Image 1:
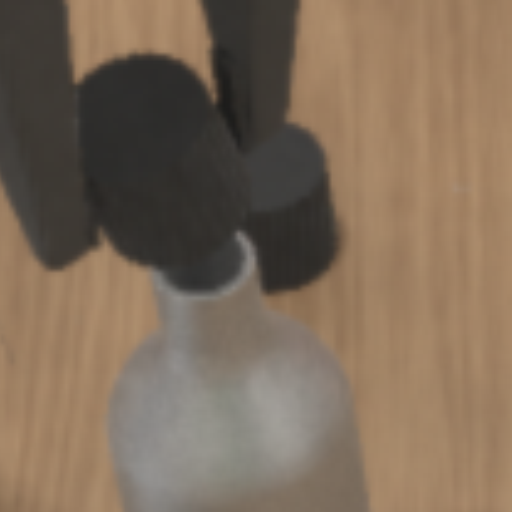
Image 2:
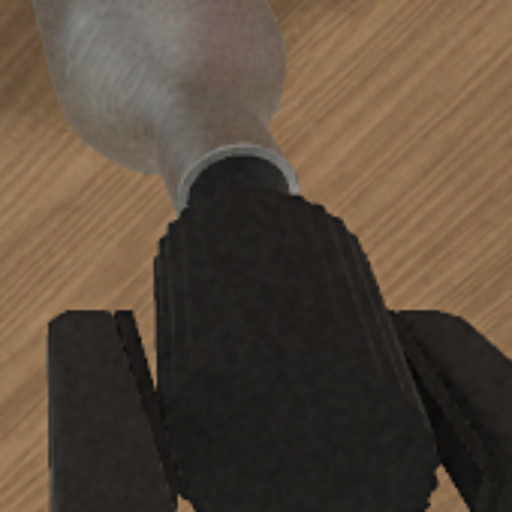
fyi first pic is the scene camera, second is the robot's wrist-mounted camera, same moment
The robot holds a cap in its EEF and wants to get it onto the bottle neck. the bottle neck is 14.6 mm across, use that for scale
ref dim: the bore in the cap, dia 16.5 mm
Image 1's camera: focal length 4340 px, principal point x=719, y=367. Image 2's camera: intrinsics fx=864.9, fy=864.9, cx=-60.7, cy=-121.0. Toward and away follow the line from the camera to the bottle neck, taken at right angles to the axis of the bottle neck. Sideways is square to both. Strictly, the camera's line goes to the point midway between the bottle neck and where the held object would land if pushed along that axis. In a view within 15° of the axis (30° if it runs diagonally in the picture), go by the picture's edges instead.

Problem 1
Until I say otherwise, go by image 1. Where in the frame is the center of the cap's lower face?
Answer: x=177, y=204

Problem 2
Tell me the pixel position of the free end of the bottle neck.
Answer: x=201, y=260

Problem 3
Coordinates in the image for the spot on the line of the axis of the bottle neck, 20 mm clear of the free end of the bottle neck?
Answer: x=183, y=159

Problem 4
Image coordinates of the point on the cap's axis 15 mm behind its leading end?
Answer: x=143, y=140

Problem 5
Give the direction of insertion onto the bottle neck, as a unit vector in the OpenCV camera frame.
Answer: [0.03, 0.65, 0.76]

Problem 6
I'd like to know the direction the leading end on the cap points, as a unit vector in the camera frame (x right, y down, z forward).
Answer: [0.19, 0.53, 0.83]

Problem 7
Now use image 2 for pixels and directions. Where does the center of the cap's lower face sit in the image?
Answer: x=259, y=277

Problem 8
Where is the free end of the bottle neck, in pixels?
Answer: x=238, y=199

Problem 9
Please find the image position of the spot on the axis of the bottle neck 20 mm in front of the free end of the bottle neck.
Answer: x=309, y=332

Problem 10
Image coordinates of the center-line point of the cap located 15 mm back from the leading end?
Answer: x=283, y=399

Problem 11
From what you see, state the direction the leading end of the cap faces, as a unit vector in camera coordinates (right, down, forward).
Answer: [0.21, -0.27, 0.94]

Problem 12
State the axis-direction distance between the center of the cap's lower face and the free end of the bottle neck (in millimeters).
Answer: 12.8

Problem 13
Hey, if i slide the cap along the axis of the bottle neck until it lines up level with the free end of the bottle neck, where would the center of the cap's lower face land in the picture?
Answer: x=220, y=199

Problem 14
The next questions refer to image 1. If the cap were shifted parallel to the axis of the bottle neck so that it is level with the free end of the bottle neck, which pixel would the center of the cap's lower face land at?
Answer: x=189, y=267

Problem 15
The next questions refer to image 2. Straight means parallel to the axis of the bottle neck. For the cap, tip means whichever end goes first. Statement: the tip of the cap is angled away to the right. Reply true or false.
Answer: true

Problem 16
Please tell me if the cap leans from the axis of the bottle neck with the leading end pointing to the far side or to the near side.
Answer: Far side

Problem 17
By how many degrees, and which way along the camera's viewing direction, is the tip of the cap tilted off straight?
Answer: 5.8° away from the camera

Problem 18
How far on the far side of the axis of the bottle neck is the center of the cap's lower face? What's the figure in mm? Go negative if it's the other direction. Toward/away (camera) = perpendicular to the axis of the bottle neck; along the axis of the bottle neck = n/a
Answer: -1.0

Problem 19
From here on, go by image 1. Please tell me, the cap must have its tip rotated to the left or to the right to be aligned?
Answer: To the left.
